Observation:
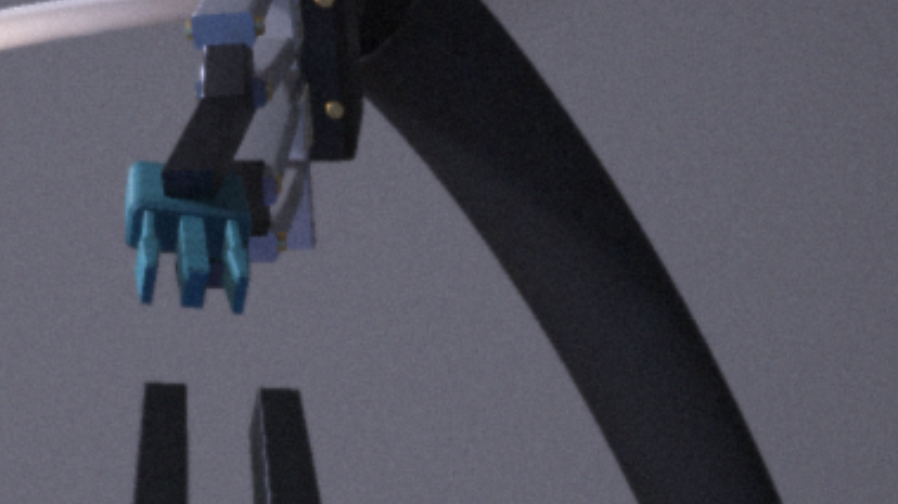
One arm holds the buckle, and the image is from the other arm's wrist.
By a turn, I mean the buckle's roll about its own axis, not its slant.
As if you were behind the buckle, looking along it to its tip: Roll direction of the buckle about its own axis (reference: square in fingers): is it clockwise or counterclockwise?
counterclockwise
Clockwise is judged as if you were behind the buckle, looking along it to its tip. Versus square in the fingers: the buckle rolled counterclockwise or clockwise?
counterclockwise
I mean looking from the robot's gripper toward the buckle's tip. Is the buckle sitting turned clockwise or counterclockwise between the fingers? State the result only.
counterclockwise
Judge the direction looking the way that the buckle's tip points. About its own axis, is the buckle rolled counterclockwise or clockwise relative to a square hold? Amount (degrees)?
counterclockwise, 15.4°
